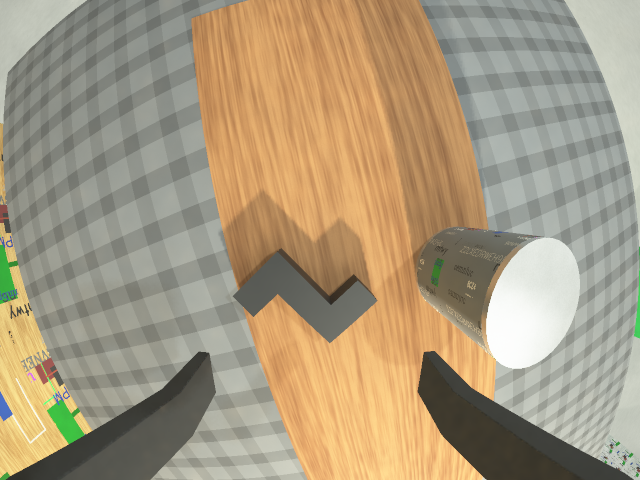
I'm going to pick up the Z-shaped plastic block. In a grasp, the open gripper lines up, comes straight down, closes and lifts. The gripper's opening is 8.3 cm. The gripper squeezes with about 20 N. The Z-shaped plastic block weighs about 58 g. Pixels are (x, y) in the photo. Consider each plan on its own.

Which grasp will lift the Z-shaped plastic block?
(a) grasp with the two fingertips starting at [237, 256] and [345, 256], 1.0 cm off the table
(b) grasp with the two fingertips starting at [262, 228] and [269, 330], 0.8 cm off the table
(b)
